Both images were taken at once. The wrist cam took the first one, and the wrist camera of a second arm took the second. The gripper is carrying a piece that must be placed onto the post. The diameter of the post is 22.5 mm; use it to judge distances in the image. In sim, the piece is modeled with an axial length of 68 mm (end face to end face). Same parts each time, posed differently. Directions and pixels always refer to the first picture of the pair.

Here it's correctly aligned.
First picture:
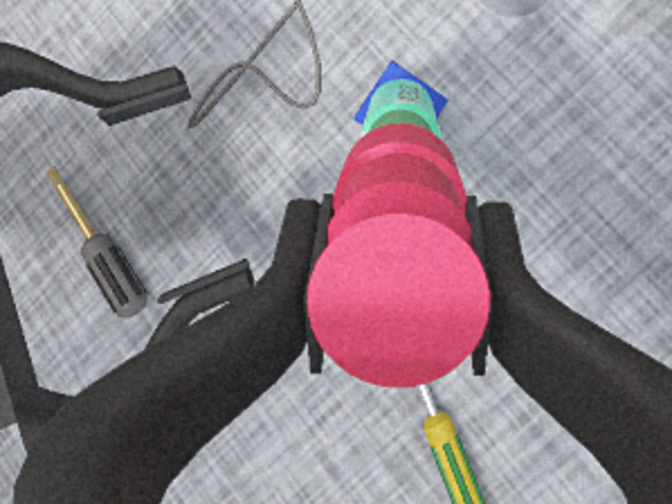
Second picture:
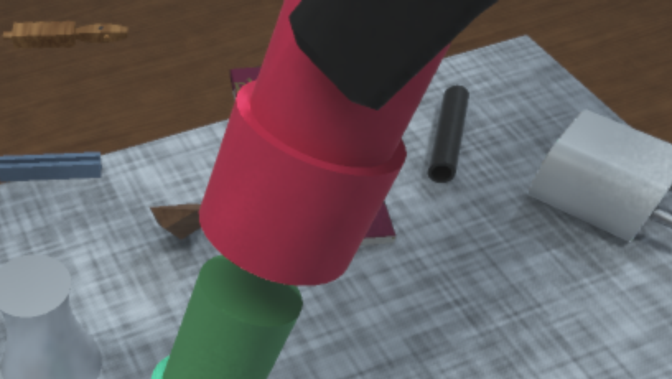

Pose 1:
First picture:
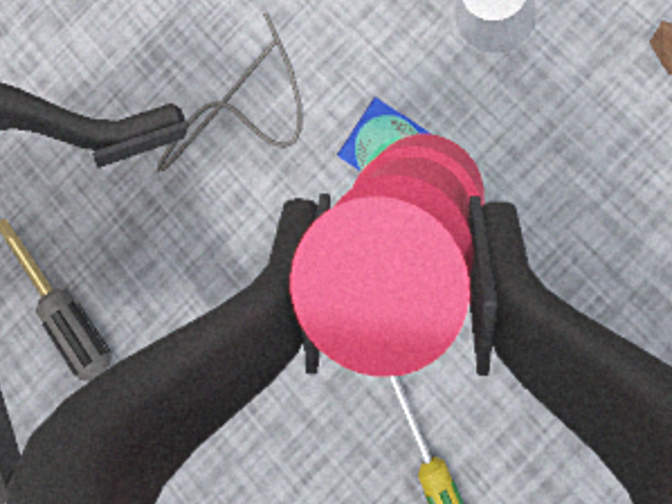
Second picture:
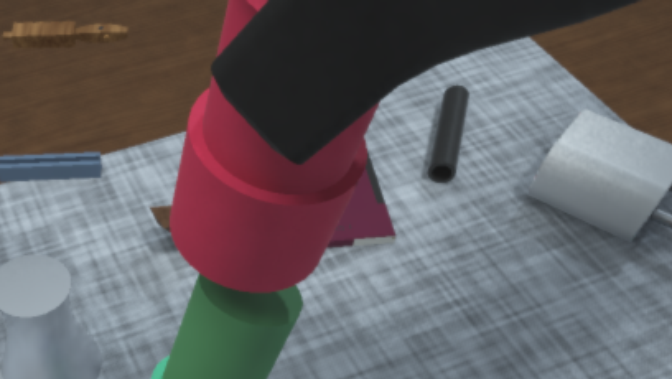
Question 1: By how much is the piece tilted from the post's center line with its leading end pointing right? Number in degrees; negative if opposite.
+14.8
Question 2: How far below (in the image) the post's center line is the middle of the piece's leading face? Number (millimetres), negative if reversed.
-5
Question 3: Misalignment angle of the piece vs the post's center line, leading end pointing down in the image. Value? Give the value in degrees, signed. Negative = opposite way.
+0.7
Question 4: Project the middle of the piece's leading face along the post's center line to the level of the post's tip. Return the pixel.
(418, 182)

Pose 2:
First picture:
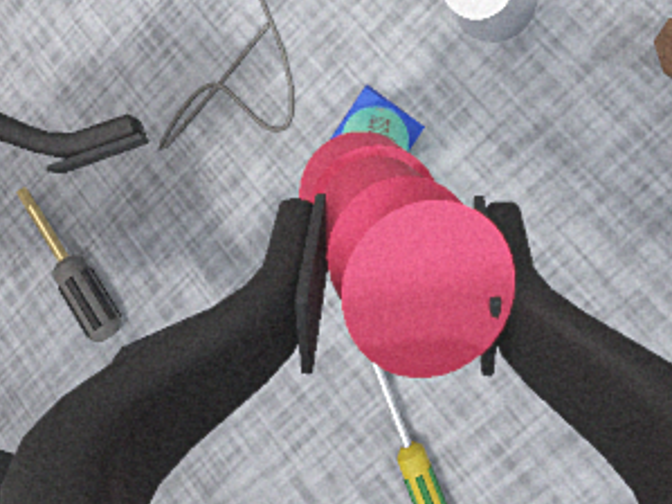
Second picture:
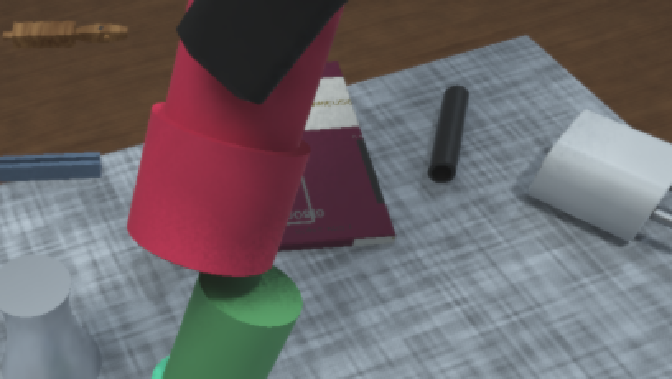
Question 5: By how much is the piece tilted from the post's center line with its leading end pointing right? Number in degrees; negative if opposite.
-12.1
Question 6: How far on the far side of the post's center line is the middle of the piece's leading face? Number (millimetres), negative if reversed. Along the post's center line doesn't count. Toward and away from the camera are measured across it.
-13
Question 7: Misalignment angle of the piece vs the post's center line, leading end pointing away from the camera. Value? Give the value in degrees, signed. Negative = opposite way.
+8.5
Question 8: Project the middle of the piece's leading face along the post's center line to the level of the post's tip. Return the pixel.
(360, 183)
